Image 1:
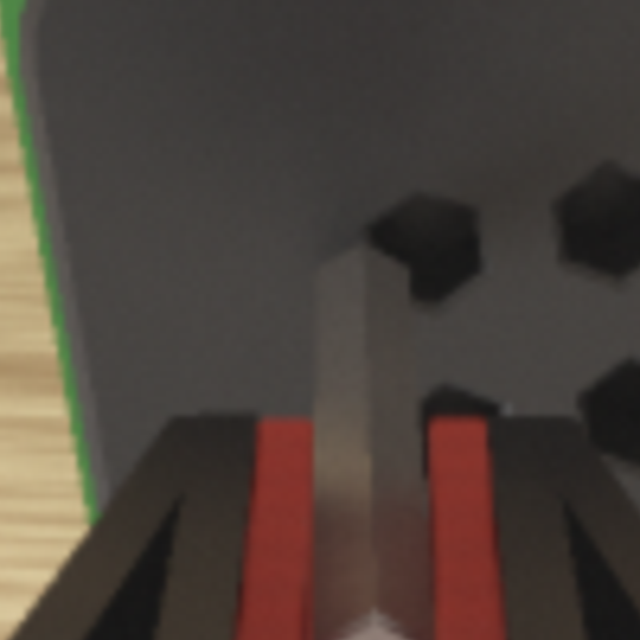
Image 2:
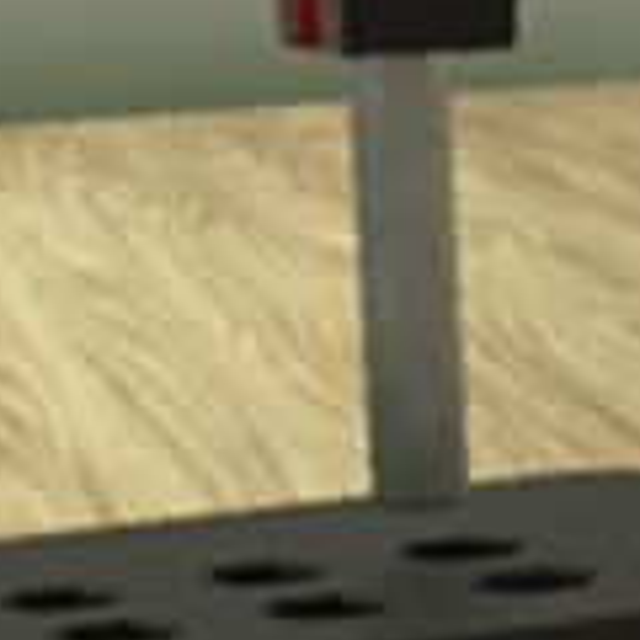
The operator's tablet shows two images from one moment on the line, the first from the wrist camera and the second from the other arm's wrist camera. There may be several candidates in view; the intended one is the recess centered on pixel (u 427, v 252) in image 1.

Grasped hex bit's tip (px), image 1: (362, 290)
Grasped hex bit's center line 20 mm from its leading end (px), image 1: (368, 482)
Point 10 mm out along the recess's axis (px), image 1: (435, 336)
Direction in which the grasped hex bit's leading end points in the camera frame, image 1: [-0.03, -0.23, 0.97]
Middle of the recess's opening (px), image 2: (460, 548)
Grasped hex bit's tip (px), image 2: (421, 502)
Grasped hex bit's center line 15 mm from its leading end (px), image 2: (404, 198)
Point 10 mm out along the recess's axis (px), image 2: (449, 344)
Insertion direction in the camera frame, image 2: [0.06, 0.98, 0.18]
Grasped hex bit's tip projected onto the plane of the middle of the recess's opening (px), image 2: (423, 539)
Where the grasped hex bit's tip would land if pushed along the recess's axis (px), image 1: (361, 275)
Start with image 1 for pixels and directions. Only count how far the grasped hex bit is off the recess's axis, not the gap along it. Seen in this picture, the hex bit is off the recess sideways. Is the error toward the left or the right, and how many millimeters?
Toward the left, 3.2 mm
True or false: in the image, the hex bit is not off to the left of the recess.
False
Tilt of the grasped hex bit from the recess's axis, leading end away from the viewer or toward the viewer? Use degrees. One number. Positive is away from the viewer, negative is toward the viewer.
0
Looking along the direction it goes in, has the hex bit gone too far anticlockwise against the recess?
No
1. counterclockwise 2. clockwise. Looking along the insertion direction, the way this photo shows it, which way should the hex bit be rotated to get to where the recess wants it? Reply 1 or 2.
1
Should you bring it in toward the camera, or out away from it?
In toward the camera
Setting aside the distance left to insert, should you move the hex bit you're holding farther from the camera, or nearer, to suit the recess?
Nearer
